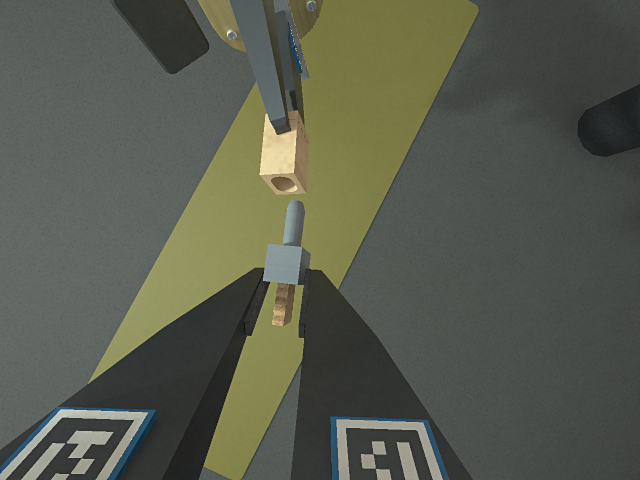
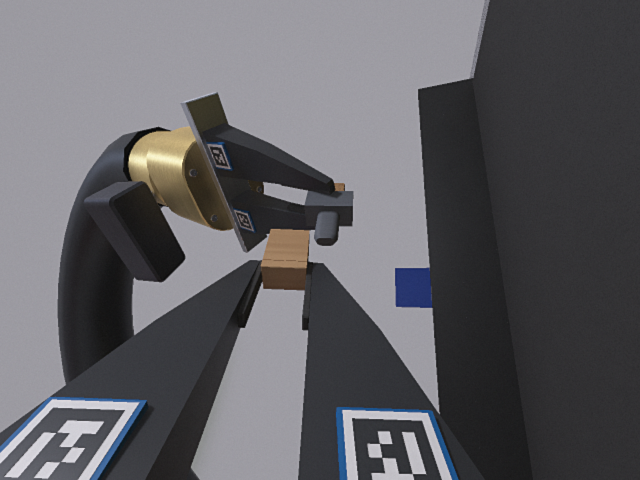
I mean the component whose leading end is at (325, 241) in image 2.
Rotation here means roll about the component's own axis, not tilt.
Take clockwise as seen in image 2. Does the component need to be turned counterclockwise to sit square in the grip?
yes
